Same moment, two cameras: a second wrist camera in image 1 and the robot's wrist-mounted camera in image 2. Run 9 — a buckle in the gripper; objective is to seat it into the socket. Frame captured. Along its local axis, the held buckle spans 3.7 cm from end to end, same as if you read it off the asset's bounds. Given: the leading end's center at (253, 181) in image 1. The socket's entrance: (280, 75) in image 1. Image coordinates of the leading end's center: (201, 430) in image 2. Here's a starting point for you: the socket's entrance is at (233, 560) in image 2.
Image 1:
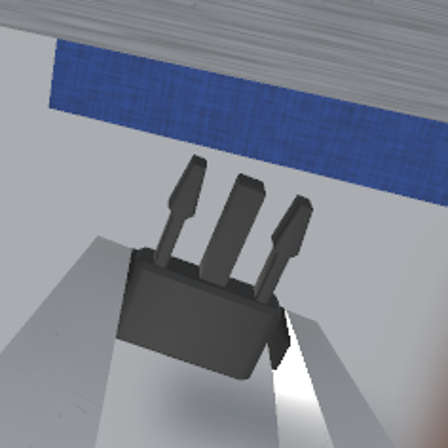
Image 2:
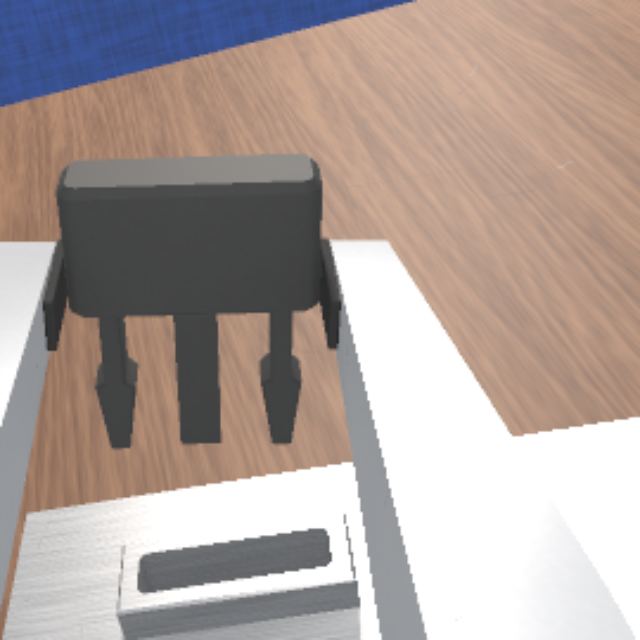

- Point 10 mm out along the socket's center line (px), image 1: (265, 135)
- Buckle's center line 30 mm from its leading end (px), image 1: (192, 320)
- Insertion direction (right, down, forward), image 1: [0.21, -0.89, -0.40]
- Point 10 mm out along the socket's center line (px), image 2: (218, 506)
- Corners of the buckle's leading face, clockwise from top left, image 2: (114, 418), (288, 413), (291, 443), (110, 448)
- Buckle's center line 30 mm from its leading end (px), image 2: (191, 227)
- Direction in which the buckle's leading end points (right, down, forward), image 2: [0.03, 0.87, 0.49]
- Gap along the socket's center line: 19.4 mm
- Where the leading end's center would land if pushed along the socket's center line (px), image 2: (230, 536)
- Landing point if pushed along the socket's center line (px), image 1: (280, 71)
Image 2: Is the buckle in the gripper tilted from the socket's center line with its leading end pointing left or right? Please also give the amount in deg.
Left, 10 degrees
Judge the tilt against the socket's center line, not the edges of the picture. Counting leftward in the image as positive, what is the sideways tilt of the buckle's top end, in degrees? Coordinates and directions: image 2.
-10°
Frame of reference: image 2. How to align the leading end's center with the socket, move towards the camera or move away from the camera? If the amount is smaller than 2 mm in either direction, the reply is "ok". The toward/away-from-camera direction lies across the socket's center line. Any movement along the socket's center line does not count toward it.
Towards
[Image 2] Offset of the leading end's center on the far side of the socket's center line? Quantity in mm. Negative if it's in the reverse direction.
4.3
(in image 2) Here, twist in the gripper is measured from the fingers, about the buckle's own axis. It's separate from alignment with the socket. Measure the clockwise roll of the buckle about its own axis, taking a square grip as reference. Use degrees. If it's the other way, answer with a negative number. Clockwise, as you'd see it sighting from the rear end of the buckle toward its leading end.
0
